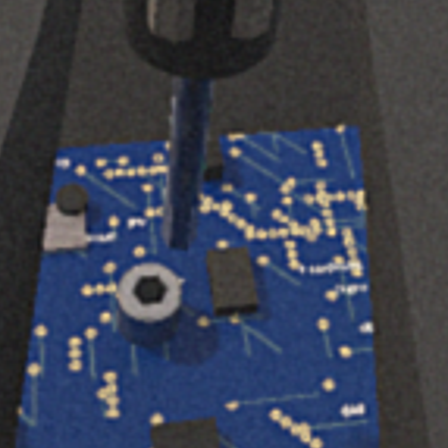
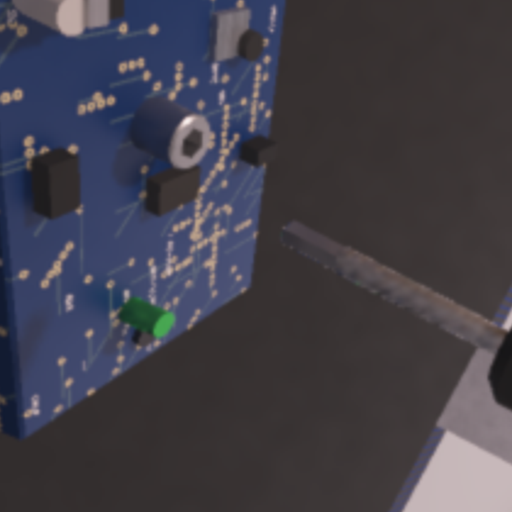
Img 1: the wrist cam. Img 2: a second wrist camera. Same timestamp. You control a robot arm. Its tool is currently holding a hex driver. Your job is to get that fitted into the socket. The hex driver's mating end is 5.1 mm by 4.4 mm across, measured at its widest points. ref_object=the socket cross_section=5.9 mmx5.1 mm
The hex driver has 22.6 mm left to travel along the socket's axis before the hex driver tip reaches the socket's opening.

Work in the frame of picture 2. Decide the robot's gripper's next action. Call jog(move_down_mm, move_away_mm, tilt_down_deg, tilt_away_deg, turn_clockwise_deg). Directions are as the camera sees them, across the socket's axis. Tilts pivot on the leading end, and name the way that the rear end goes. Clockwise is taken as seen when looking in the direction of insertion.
jog(-6.6, 5.1, -2, 2, -10)
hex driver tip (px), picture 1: (178, 237)
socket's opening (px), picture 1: (150, 290)
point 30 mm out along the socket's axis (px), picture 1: (158, 158)
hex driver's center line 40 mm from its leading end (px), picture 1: (198, 43)
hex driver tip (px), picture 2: (288, 232)
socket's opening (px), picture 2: (192, 143)
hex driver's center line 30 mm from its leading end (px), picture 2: (447, 314)
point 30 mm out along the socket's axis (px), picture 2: (356, 223)
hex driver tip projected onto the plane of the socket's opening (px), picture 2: (158, 169)
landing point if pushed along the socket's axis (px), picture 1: (171, 334)

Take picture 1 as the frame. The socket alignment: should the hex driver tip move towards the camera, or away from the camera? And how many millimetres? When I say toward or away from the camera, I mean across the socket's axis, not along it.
away, 7.5 mm
